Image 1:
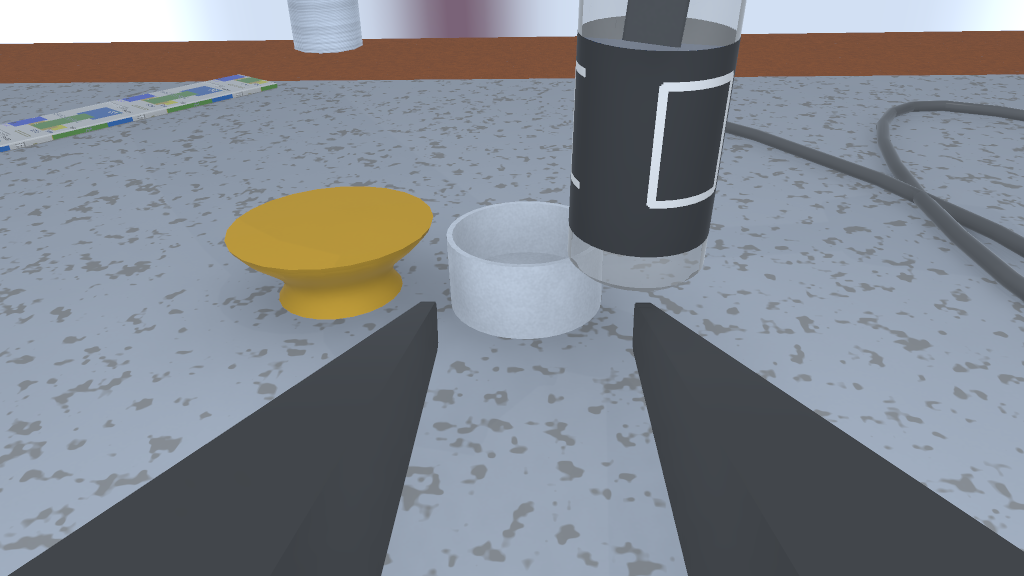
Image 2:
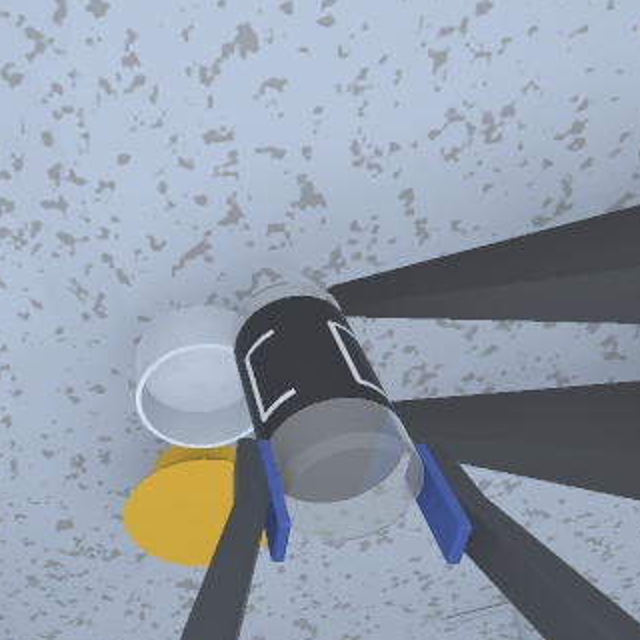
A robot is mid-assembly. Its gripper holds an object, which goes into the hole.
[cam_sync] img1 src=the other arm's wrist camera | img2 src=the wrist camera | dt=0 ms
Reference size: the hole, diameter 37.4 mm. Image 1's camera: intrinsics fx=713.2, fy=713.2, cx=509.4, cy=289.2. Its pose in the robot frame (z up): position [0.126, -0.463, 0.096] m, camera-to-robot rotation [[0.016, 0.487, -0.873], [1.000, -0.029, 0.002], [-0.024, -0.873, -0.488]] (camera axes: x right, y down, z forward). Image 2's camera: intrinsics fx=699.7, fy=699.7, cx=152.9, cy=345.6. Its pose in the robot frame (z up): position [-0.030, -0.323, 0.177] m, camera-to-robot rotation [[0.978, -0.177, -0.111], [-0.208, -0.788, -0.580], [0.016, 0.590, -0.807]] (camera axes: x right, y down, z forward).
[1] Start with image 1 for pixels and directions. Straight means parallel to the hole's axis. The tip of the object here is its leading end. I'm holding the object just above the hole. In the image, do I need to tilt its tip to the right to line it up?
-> Yes

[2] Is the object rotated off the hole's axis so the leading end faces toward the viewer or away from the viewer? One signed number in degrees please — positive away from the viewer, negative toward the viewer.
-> 3

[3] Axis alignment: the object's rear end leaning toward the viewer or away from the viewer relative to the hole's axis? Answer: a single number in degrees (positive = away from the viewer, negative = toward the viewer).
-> -3

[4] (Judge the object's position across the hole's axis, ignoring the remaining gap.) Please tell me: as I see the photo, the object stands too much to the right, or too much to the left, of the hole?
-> Too much to the right

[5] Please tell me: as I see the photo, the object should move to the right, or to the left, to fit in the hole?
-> To the left

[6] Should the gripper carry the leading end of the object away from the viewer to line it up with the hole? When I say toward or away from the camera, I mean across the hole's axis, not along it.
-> Yes

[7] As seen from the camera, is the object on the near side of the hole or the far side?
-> near
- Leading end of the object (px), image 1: x=634, y=260
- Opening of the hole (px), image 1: x=524, y=231
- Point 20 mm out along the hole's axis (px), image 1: x=523, y=156
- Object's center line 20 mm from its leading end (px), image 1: x=642, y=177
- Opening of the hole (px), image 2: x=203, y=399
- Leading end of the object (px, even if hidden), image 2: x=284, y=326
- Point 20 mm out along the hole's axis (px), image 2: x=209, y=446
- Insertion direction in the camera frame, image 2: [-0.02, -0.59, 0.81]
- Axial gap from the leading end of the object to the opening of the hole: 4 mm
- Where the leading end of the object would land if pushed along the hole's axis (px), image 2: x=282, y=318
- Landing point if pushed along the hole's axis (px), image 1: x=633, y=275
